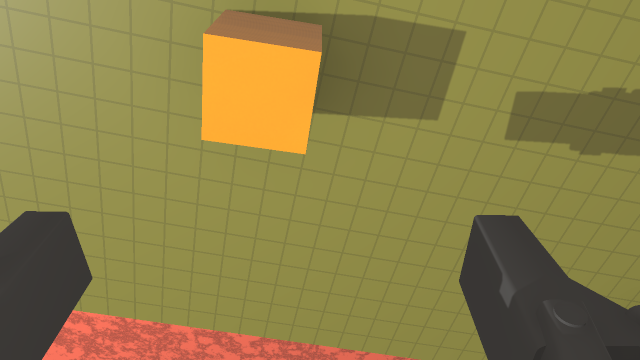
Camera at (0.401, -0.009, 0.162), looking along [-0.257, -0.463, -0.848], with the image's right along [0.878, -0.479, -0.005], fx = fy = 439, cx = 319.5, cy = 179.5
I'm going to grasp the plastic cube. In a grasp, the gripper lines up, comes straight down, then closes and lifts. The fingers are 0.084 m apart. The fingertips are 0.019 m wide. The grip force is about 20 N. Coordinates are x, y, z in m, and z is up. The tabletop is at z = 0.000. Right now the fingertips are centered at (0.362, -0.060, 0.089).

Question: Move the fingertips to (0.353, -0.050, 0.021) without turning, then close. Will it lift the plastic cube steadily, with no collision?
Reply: Yes

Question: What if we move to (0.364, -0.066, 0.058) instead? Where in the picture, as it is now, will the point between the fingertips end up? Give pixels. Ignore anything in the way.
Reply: (301, 188)
